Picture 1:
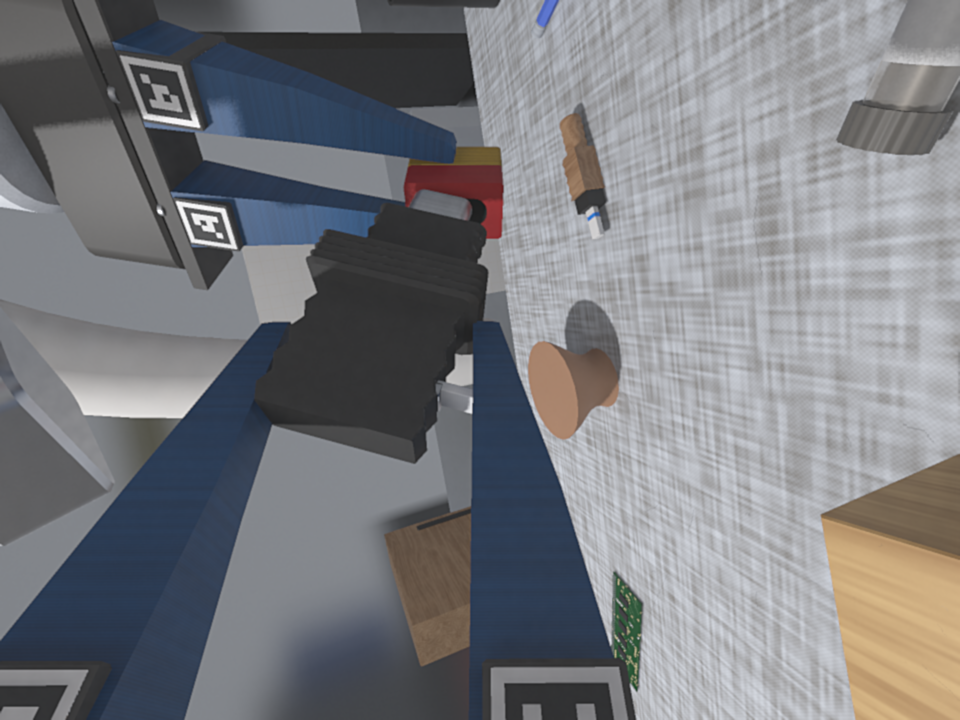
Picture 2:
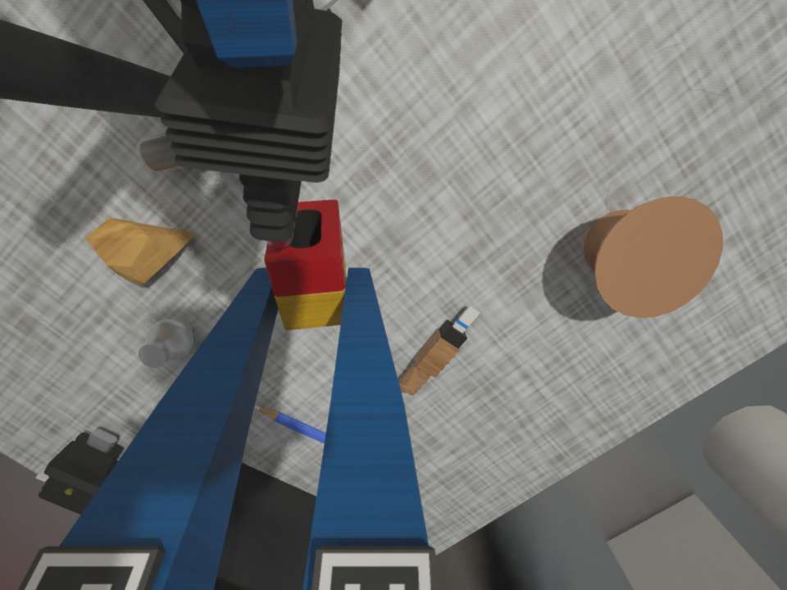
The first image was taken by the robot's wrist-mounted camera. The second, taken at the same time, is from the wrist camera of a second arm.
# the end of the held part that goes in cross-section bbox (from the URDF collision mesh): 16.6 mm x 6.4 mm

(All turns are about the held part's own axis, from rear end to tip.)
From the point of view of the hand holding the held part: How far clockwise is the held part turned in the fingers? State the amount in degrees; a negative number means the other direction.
+3.8

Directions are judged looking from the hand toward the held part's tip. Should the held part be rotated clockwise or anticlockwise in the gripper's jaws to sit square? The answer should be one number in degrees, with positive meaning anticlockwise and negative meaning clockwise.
+3.8

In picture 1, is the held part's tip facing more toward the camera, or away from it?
away

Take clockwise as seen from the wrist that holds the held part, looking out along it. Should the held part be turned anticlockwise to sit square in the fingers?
yes

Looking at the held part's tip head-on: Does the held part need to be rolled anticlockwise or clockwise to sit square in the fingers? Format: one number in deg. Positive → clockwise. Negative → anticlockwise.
+3.8

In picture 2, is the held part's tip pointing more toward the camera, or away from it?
away
